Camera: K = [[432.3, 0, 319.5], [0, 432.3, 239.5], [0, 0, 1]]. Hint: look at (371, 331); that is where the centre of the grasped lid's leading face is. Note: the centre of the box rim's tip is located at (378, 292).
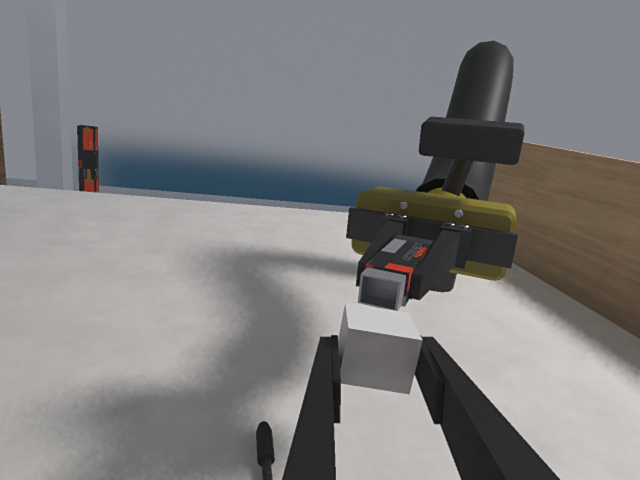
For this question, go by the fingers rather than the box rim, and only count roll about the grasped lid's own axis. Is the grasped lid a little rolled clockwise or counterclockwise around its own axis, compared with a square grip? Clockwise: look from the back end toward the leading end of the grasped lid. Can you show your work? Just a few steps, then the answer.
Across its leading end, its midline runs from (340, 326) to (403, 336)
Square in the fingers, that would run from (339, 331) to (403, 331)
So it's rolled about 10° clockwise
=> Clockwise
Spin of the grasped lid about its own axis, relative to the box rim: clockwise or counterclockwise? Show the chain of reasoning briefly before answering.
Across its leading end, its midline runs from (340, 326) to (403, 336)
Matched to the box rim, that would run from (340, 328) to (403, 334)
So it's rolled about 4° clockwise
=> Clockwise
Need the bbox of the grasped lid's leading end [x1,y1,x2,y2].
[335, 302, 408, 360]
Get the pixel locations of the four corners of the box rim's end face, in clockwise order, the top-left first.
(360, 273), (401, 282), (396, 312), (357, 302)
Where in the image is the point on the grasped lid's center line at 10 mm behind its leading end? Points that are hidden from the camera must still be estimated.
(375, 346)
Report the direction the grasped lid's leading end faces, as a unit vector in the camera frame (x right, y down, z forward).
[0.01, -0.21, 0.98]
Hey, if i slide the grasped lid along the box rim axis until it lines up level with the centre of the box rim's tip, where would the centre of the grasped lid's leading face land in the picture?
(398, 294)
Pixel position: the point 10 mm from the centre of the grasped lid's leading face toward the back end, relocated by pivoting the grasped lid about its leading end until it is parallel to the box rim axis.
(362, 345)
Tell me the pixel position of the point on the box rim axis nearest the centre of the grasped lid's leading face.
(348, 329)
